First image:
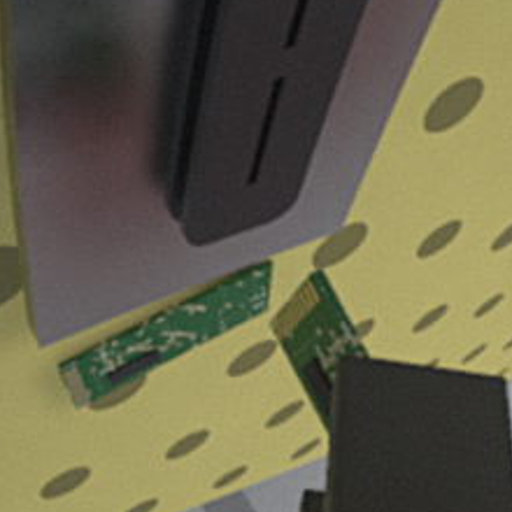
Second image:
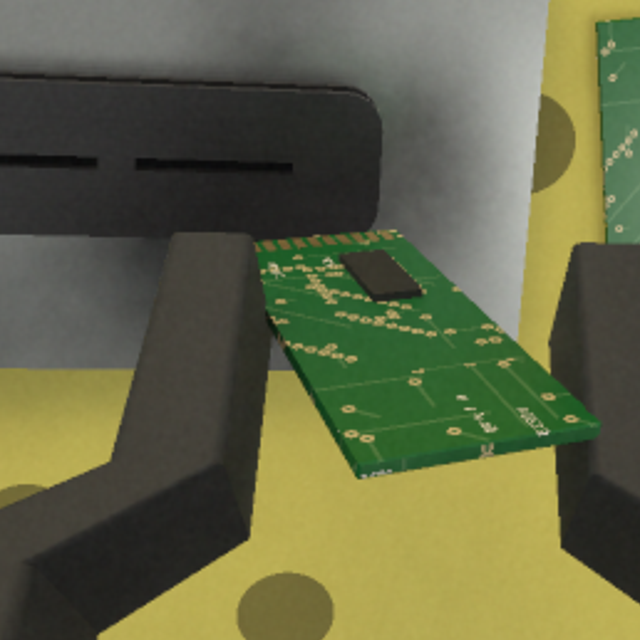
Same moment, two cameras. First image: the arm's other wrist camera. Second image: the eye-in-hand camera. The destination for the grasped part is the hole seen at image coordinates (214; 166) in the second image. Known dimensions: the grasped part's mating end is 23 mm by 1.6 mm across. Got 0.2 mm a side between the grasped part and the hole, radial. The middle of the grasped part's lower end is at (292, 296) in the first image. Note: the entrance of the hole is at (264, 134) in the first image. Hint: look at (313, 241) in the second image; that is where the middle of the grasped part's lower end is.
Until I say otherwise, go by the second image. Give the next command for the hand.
Tilt the grasped part's back end 14 degrees left, pivoting on its tip. Roll it 2 degrees clockwise, as seen from its back end. Move the grasped part 15 mm left and 4 mm to the near side. Then guide it straight in.
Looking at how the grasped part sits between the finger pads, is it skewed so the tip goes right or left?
Left
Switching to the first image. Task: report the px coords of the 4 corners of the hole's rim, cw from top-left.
(275, 78), (286, 76), (256, 182), (246, 185)
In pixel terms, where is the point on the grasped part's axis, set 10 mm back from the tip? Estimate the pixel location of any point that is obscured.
(322, 353)
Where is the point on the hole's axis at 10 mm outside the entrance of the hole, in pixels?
(297, 177)
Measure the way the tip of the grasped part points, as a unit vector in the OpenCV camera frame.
[-0.48, -0.88, 0.06]
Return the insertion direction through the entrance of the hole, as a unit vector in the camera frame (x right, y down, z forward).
[-0.57, -0.78, 0.26]
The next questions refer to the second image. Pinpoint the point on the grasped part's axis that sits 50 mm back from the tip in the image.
(457, 417)
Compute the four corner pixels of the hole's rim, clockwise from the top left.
(135, 158), (293, 162), (292, 175), (135, 170)
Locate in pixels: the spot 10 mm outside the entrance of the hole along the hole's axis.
(210, 185)
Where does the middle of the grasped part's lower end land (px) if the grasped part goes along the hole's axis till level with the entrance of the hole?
(310, 196)
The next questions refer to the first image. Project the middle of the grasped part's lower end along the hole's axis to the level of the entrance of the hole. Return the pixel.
(226, 202)
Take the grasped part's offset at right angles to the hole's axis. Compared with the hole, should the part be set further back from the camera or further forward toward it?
Further forward
